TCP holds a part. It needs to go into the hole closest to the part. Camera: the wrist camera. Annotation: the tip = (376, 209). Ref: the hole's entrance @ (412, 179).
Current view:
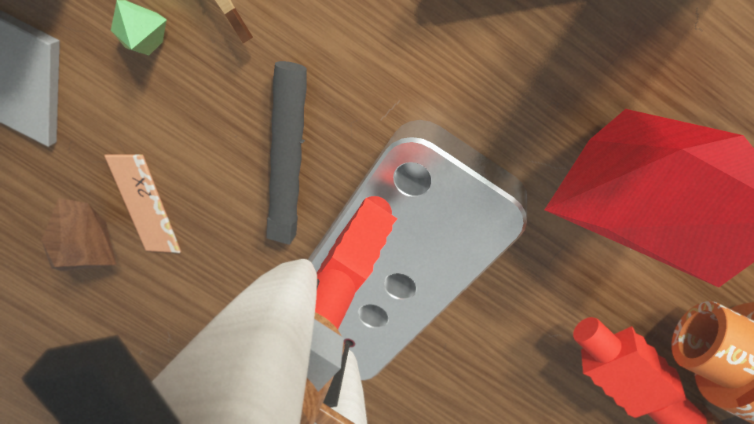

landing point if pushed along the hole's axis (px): (380, 200)
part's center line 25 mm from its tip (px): (355, 249)

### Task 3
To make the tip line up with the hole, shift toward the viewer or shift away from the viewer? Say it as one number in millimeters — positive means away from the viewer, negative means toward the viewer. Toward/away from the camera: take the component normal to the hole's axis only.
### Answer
-13.9

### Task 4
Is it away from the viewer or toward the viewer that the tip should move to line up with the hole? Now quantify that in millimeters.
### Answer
13.9 mm toward

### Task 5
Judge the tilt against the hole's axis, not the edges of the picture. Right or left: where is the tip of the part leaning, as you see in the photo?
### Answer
right
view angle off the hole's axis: 31.3 degrees
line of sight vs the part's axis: 36.8 degrees
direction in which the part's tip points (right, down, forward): [0.29, -0.53, 0.80]
